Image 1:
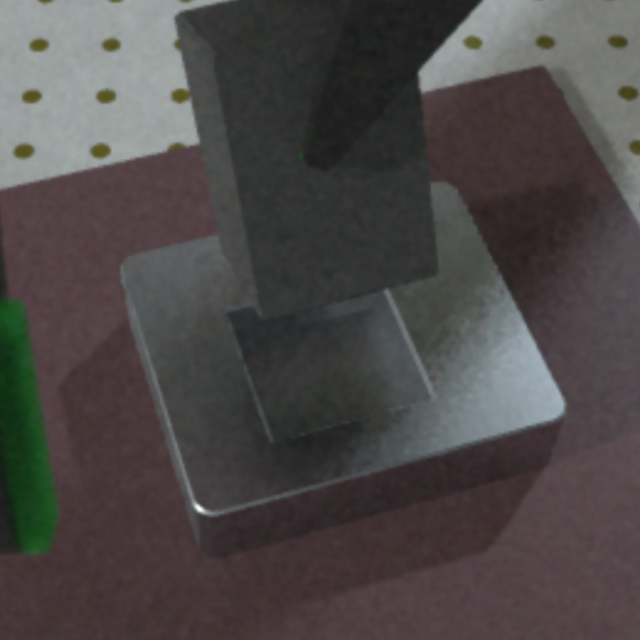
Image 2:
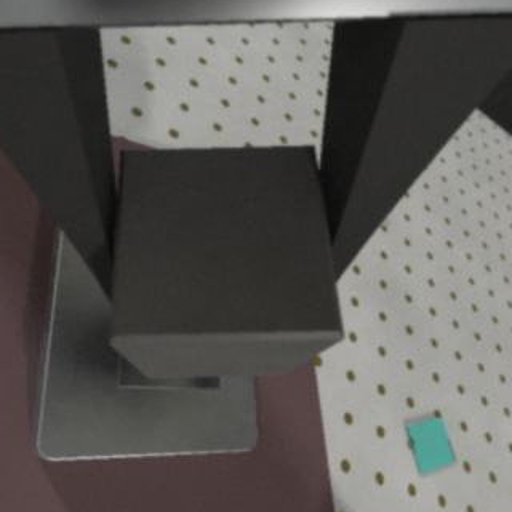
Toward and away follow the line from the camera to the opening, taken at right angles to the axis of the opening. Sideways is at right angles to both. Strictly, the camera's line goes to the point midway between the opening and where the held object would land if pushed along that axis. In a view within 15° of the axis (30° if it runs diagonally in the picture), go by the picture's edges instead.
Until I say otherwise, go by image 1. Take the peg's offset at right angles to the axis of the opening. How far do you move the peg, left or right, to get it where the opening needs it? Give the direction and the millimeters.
1.0 mm right

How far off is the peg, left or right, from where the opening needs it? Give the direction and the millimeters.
1.0 mm left

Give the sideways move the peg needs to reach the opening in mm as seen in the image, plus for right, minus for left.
+1.0 mm

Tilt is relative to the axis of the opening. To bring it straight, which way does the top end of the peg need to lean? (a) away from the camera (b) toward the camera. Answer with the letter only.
b

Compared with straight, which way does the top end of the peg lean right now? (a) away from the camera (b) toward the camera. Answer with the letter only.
a

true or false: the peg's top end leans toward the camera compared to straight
false

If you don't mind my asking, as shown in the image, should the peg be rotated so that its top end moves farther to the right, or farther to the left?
Its top end should move 9.9° farther to the right.

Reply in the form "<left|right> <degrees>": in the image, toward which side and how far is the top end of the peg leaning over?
left 9.9
